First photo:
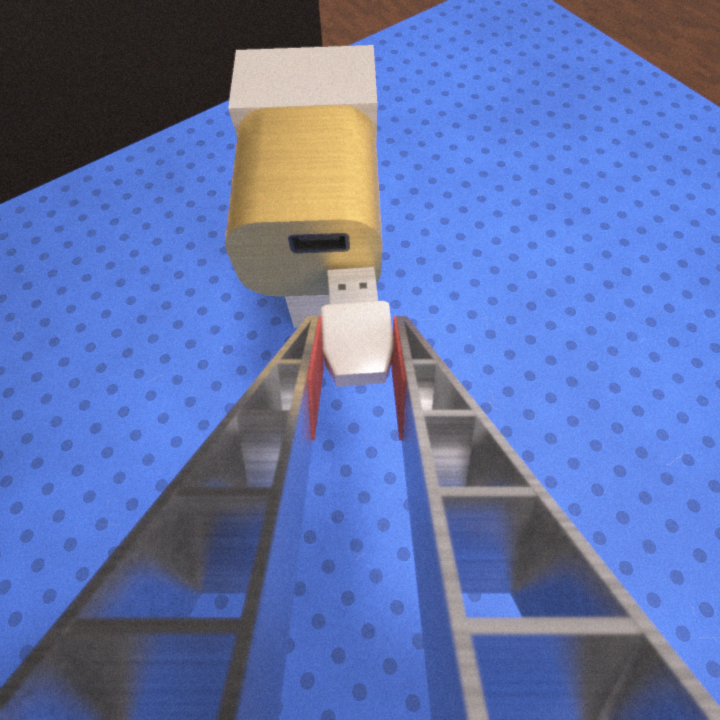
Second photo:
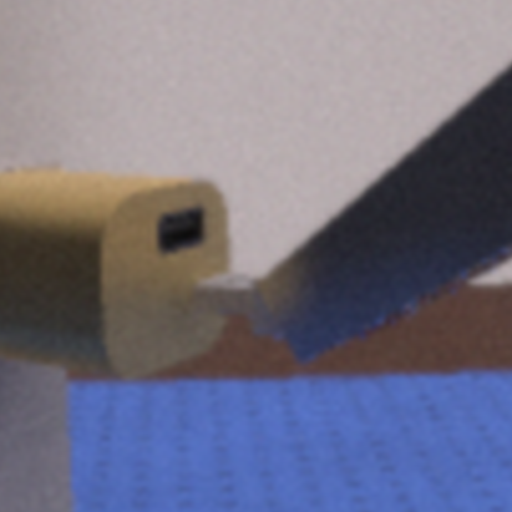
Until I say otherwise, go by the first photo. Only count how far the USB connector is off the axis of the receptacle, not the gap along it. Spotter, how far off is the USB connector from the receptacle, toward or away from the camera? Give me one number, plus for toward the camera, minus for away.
-11.1 mm
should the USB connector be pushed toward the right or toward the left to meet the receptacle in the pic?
toward the left
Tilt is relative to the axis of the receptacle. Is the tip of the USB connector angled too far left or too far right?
Too far left
